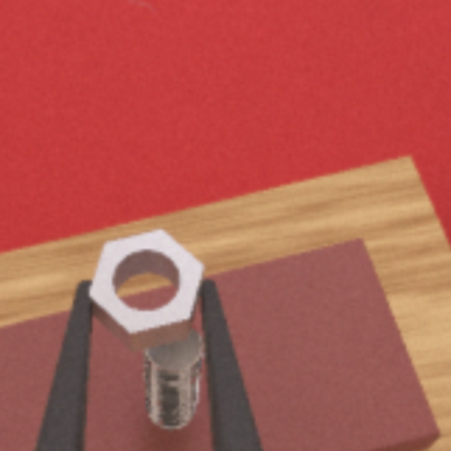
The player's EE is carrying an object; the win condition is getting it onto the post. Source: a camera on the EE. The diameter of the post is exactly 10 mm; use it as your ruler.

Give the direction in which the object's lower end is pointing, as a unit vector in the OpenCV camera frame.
[0.03, 0.40, 0.91]
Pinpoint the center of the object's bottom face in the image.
(147, 302)
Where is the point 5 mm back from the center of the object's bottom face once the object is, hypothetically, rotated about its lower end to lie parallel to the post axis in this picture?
(147, 290)
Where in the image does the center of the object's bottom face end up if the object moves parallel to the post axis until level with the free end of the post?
(147, 309)
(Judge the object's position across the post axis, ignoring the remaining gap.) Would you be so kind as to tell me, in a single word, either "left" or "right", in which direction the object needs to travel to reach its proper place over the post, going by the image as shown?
right
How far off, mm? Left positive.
4.3 mm
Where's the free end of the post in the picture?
(173, 343)
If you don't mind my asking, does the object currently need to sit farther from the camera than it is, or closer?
closer
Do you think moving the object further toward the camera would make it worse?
No
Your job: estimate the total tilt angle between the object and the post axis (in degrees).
1°
